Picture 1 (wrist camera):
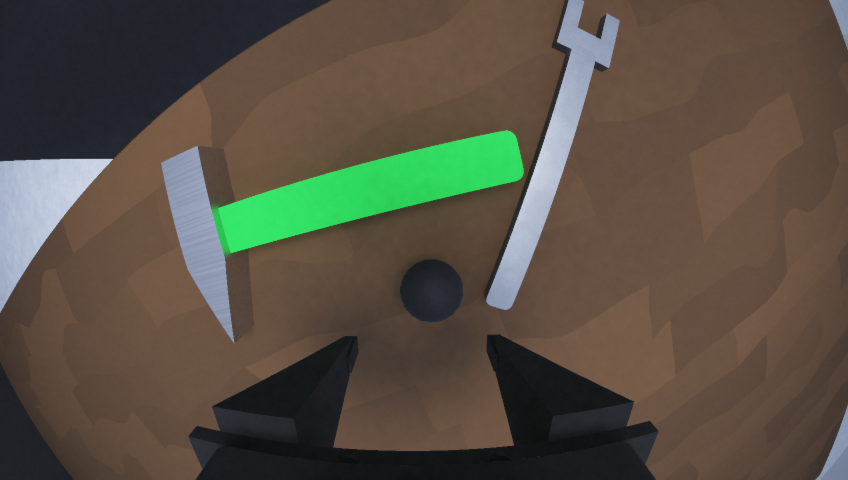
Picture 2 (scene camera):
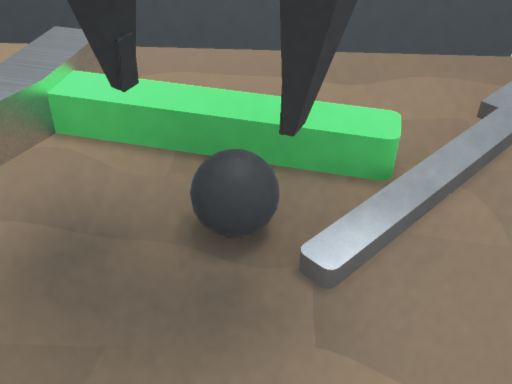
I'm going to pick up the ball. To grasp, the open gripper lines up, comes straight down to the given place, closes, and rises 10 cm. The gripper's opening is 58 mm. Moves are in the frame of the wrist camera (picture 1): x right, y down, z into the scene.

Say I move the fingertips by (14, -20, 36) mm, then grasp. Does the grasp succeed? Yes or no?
Yes

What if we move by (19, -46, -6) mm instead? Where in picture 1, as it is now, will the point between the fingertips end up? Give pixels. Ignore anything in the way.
(468, 242)

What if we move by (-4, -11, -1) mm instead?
(413, 322)

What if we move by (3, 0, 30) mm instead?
(427, 328)
